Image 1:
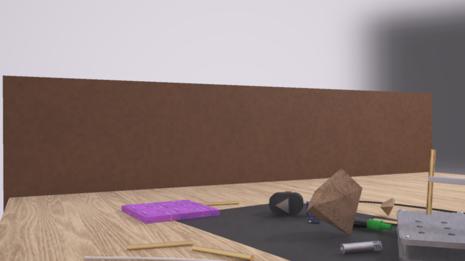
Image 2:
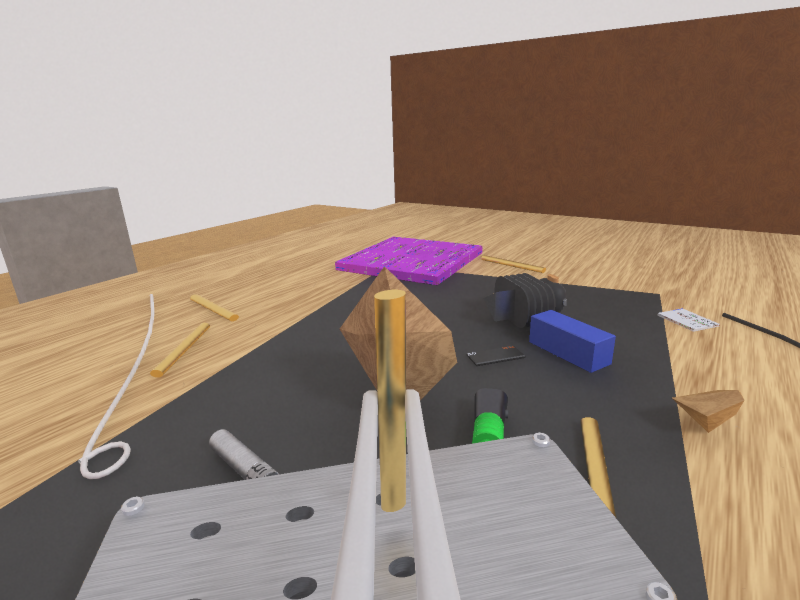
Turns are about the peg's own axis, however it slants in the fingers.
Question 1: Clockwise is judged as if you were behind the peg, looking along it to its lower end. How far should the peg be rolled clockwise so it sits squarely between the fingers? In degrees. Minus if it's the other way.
22

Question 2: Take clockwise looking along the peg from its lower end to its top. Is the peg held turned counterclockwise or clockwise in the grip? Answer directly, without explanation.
Clockwise

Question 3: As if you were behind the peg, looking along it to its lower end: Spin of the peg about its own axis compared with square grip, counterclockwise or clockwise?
Counterclockwise

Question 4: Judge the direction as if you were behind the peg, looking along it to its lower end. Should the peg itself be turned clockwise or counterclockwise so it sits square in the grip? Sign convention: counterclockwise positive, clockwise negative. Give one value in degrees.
-22
